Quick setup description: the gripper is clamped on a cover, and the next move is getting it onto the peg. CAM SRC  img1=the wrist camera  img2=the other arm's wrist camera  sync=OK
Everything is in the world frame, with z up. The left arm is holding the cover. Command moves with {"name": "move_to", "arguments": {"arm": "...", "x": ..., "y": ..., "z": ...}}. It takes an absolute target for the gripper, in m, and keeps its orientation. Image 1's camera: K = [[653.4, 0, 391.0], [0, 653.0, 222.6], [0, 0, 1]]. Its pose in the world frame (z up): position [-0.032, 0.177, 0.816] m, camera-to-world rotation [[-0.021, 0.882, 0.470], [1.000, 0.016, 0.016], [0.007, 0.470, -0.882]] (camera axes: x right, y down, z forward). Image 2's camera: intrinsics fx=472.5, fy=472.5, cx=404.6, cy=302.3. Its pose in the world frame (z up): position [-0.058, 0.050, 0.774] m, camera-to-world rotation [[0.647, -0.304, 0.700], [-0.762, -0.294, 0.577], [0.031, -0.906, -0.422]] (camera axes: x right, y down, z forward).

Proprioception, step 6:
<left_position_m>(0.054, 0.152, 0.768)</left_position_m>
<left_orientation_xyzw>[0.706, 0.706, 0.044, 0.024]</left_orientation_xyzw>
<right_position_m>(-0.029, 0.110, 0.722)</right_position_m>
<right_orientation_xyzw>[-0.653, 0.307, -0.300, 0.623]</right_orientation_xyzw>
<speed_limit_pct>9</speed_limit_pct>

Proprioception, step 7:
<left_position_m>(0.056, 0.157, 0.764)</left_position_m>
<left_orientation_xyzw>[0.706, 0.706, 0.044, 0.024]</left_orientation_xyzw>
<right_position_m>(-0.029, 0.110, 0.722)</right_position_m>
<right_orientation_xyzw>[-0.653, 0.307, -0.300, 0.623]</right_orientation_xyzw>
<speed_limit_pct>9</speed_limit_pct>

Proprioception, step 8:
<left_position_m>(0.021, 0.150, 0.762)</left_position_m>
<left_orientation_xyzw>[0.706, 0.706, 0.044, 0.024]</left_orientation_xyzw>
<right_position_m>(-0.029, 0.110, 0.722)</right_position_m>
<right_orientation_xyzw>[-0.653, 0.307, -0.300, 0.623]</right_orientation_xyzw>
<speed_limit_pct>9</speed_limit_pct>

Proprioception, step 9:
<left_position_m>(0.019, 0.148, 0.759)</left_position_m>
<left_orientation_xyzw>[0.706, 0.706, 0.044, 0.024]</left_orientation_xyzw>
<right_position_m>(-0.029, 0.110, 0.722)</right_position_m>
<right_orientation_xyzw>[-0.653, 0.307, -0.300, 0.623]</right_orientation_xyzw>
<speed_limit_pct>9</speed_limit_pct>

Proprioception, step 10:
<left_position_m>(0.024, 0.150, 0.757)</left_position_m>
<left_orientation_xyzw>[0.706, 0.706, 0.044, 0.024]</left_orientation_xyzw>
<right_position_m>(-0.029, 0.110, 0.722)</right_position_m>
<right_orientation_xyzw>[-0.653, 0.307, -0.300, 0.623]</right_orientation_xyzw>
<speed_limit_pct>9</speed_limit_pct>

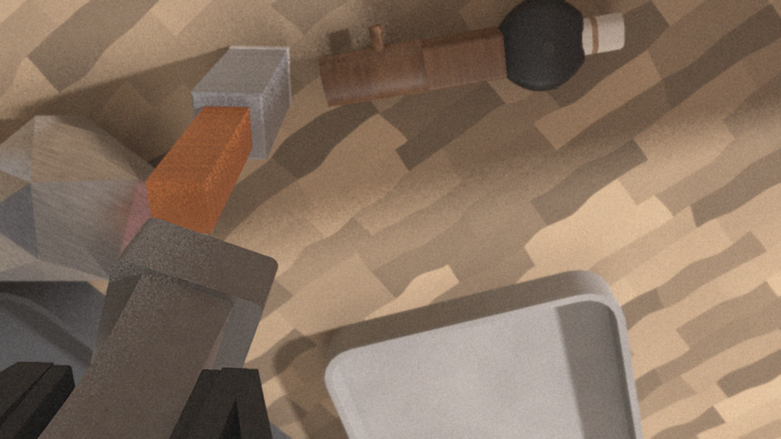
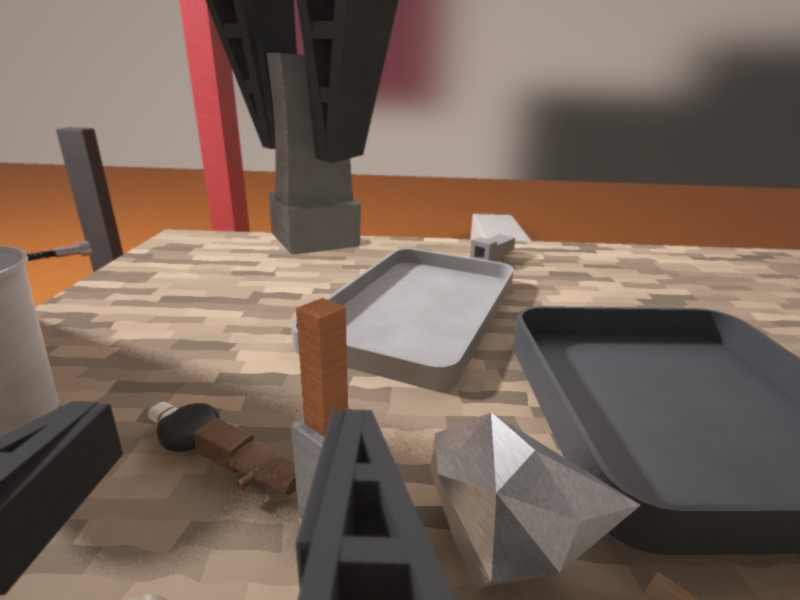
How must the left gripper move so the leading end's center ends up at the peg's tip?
{"name": "move_to", "arguments": {"arm": "left", "x": 0.019, "y": 0.143, "z": 0.740}}
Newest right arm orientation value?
[-0.653, 0.307, -0.300, 0.623]
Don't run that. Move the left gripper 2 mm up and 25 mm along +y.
{"name": "move_to", "arguments": {"arm": "left", "x": 0.024, "y": 0.175, "z": 0.759}}
